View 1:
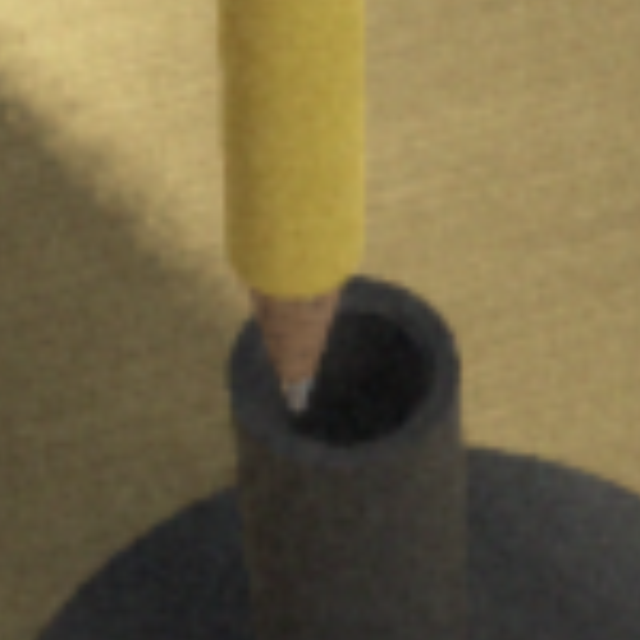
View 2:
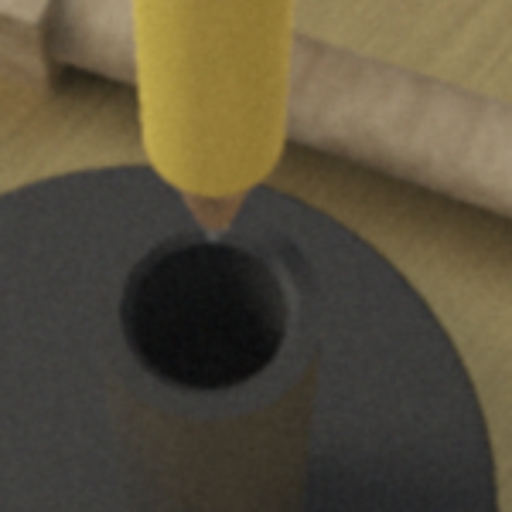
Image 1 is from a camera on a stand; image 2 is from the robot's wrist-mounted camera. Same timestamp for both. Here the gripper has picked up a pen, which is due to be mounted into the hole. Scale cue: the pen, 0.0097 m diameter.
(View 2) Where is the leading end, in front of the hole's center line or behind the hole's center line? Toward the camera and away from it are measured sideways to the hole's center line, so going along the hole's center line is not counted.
behind
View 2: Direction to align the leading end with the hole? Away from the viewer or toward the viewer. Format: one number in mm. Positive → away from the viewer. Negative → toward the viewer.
-5.5
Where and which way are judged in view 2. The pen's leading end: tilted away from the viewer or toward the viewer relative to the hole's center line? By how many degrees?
away, 4 degrees
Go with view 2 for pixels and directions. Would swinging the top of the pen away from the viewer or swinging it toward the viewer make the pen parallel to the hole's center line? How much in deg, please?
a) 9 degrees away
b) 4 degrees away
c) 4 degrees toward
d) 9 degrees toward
b
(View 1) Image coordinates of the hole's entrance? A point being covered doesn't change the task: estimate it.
(344, 369)
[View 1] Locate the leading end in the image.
(296, 406)
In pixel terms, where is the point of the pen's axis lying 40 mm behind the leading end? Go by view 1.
(292, 41)
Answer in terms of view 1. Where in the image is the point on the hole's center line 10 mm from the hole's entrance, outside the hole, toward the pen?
(338, 293)
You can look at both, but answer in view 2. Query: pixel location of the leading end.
(214, 235)
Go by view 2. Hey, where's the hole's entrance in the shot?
(209, 309)
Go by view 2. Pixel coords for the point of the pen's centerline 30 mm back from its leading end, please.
(213, 53)
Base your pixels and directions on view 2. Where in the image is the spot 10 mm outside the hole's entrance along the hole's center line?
(208, 251)
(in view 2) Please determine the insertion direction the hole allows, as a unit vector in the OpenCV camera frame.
[0.01, 0.60, 0.80]
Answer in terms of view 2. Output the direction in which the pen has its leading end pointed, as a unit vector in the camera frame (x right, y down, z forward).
[0.00, 0.53, 0.85]
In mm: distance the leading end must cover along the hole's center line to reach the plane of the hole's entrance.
1.7 mm
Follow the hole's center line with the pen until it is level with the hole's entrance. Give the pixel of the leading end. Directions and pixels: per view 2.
(214, 245)
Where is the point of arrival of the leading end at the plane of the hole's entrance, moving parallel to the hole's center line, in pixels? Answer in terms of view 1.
(297, 418)
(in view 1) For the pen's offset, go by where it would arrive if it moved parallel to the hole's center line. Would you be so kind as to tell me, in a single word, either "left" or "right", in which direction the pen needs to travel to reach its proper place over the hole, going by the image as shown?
right
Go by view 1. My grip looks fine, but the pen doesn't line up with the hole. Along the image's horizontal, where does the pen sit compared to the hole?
To the left of it.
